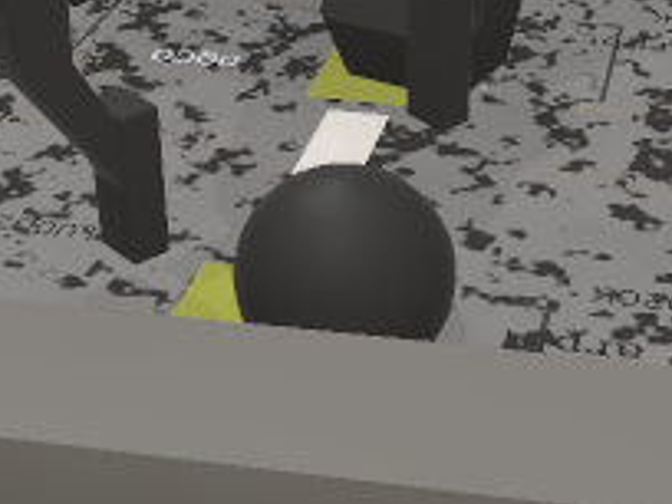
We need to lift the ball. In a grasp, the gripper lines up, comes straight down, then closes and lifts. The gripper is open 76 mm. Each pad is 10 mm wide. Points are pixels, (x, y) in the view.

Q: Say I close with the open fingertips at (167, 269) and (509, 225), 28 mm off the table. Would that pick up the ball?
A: Yes.
